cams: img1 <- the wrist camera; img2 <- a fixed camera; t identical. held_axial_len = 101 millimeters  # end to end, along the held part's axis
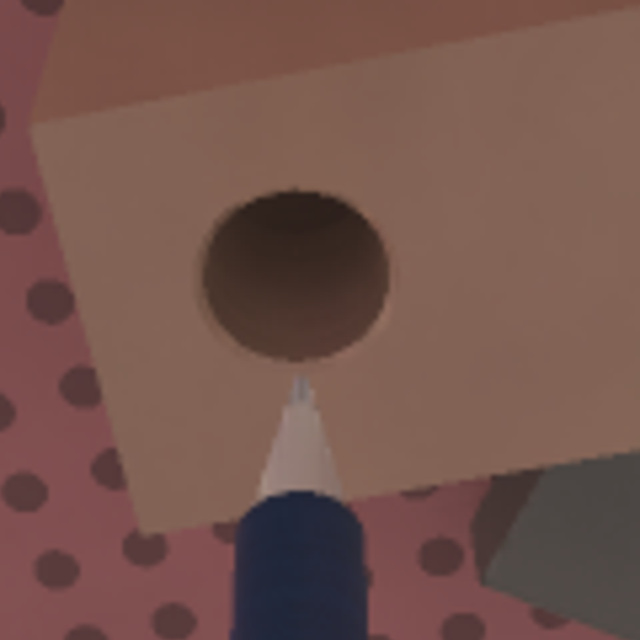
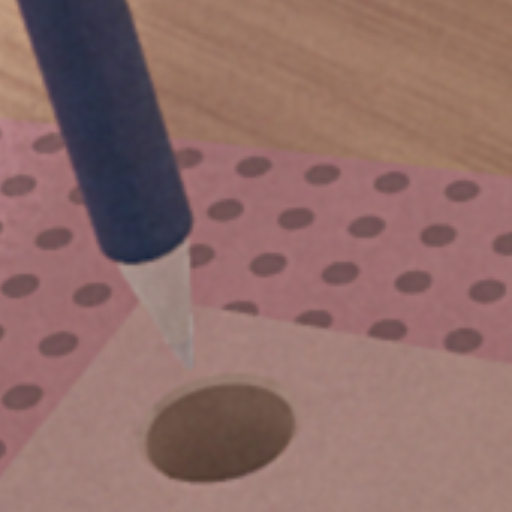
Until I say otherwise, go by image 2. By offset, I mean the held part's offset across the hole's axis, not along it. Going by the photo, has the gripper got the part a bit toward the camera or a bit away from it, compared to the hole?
A bit toward the camera, 2.4 mm.

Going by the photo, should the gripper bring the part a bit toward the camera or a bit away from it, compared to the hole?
A bit away from the camera, 2.4 mm.

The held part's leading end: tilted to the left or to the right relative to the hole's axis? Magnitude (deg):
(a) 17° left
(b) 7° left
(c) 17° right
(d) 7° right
d

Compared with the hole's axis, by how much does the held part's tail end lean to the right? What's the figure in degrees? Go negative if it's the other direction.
-7

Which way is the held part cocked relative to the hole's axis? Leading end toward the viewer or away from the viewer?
Away

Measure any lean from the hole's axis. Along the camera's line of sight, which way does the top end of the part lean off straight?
Toward the camera

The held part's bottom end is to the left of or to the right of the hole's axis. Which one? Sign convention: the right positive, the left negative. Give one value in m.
-0.0019

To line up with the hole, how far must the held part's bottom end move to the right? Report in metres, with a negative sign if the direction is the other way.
0.0019

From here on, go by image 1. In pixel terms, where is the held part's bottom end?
(301, 380)

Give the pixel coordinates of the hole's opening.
(296, 281)

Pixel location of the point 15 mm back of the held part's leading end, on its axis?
(300, 522)

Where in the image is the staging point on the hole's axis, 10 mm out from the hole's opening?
(297, 344)

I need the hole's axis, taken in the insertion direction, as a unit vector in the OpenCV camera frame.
[0.00, -0.52, 0.86]

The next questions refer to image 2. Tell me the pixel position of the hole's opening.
(219, 426)

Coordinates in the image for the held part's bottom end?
(189, 366)

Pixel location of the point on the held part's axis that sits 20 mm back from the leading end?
(136, 202)

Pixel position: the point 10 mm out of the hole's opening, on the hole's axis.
(207, 339)

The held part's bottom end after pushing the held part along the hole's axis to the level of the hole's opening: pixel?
(201, 448)

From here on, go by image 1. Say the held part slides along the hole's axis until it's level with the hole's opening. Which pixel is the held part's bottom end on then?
(300, 320)
